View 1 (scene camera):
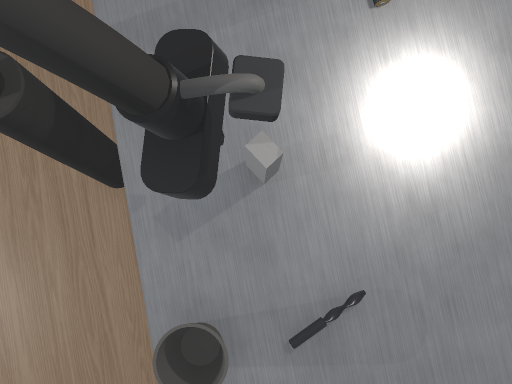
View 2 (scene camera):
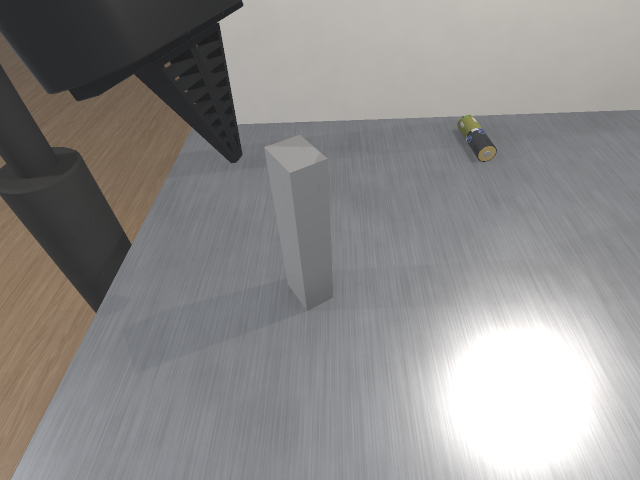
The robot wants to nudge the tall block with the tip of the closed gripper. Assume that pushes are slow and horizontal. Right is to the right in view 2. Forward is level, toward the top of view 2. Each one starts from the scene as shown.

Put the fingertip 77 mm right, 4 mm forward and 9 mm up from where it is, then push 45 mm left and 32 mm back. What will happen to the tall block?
It starts to tip over.

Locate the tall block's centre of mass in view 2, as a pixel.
[303, 233]

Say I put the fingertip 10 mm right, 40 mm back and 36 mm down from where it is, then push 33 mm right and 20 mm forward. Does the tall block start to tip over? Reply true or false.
true
